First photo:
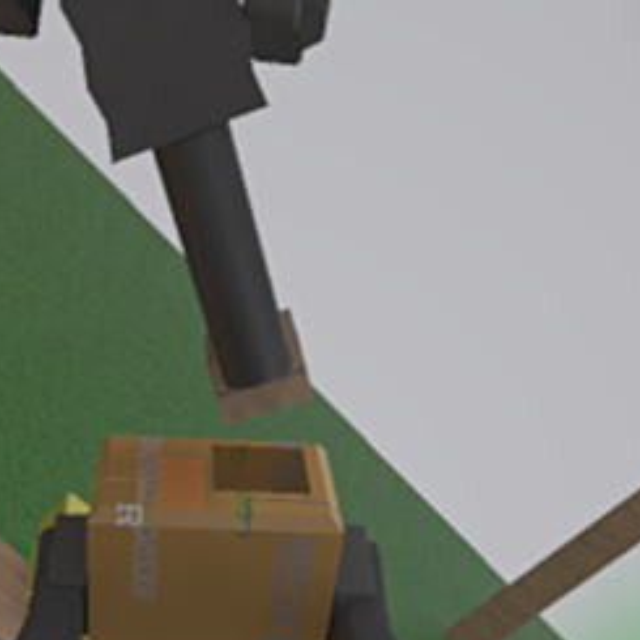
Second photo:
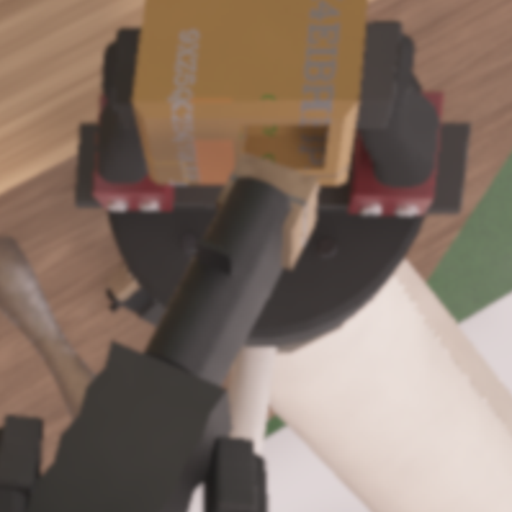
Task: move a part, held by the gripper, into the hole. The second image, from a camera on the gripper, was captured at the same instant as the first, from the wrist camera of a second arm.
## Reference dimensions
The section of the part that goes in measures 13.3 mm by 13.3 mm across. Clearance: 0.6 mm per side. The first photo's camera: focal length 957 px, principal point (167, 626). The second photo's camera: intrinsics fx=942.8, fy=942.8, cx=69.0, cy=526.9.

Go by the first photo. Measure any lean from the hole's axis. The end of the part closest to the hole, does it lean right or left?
It leans right.

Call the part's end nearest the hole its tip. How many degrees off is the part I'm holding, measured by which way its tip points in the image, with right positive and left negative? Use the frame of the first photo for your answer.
21°

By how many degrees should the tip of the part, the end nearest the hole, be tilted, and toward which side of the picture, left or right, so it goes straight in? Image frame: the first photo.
21° to the left

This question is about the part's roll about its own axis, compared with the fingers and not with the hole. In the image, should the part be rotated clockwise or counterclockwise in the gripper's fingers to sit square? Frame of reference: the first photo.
clockwise

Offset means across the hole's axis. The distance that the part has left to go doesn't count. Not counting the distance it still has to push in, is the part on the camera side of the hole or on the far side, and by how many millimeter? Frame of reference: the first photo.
On the far side, 4.7 mm.
